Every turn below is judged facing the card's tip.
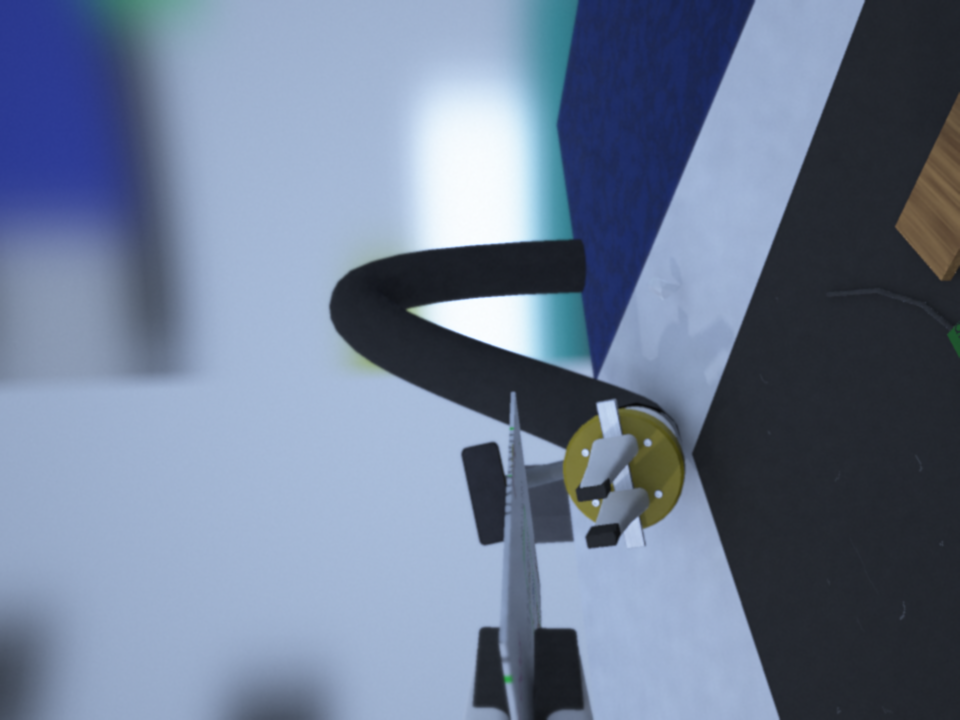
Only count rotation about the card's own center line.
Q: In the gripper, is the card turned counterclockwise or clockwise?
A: clockwise
